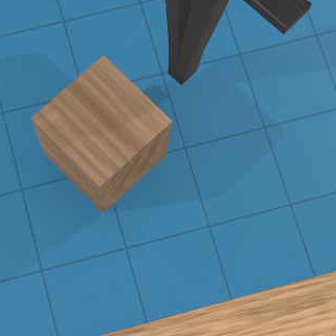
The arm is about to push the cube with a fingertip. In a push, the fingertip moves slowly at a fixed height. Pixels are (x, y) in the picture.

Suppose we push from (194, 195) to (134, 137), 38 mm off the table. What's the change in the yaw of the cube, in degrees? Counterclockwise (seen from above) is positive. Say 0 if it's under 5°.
8
